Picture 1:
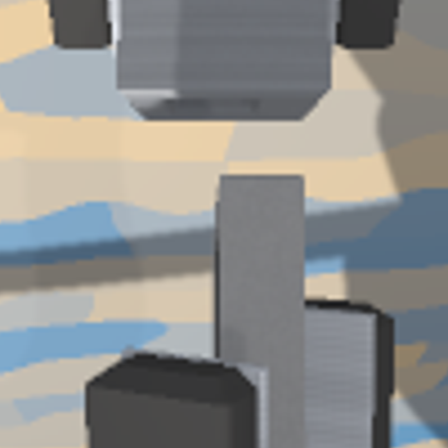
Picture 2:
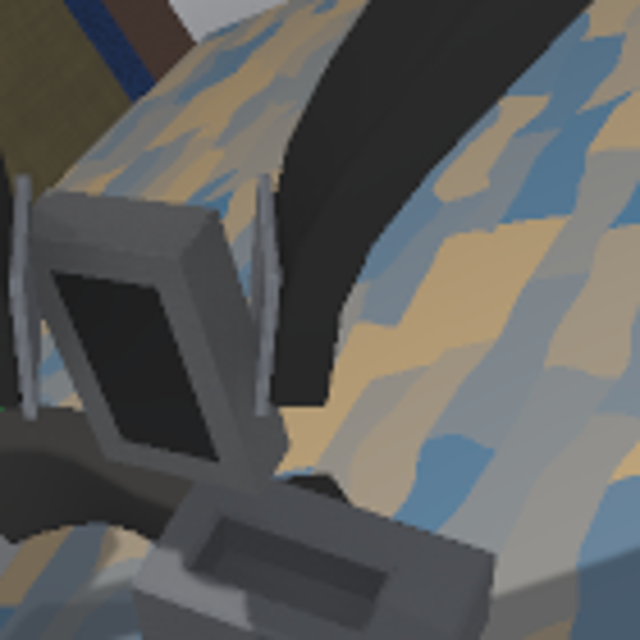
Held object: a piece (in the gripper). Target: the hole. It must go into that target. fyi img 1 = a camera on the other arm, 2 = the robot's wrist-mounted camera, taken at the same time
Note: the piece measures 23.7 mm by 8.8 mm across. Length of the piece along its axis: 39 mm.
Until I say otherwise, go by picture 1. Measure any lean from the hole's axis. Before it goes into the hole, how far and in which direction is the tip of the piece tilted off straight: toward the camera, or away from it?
10° away from the camera

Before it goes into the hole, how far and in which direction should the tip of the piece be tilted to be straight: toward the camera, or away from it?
10° toward the camera

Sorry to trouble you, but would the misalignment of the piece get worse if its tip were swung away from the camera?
Yes

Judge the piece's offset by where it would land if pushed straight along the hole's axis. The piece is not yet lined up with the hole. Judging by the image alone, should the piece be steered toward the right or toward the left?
Toward the left

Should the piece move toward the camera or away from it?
away

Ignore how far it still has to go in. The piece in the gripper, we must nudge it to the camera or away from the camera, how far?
Away from the camera, 14.7 mm.

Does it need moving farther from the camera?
Yes.
